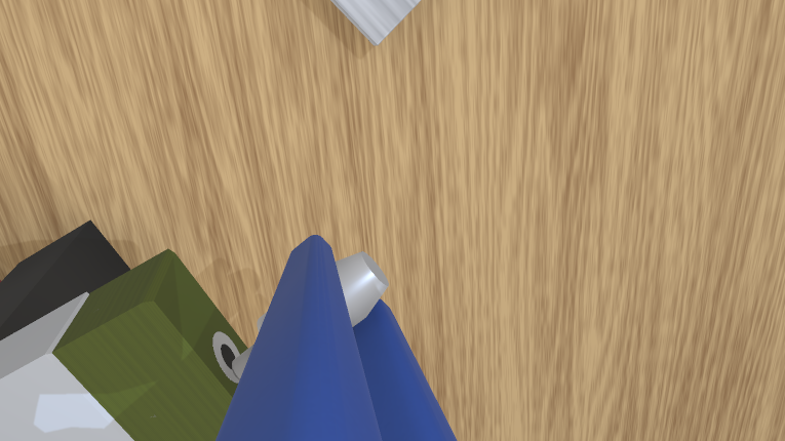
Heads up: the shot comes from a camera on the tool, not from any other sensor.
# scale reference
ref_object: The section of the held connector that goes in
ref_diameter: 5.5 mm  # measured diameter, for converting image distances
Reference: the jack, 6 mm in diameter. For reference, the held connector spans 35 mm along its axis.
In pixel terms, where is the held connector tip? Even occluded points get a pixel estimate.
(238, 373)
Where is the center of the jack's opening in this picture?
(228, 357)
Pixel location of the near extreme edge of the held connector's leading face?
(234, 375)
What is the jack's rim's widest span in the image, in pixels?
29
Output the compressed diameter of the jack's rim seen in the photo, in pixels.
12
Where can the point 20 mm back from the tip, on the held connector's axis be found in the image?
(313, 316)
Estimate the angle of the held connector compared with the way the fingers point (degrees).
90
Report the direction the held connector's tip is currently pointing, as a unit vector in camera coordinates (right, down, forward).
[-0.75, 0.61, 0.26]
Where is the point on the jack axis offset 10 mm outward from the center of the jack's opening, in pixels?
(269, 336)
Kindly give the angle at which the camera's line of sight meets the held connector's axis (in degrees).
62
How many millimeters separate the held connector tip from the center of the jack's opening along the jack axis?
1.4 mm
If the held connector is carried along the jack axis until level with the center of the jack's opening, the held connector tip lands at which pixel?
(233, 375)
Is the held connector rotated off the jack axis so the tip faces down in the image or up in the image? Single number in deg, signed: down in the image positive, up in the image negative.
10
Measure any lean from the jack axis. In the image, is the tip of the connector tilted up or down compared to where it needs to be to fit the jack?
down
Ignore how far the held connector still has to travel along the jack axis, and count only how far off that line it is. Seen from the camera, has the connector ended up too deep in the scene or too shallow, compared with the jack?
Too shallow
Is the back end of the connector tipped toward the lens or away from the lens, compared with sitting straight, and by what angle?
Toward the lens, 5°
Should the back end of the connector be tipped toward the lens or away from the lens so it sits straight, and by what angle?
Away from the lens, 5°
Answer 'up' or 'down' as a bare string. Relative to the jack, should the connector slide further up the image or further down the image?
up
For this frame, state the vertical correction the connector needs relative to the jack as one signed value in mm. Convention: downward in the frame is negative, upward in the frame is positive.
+3.8 mm
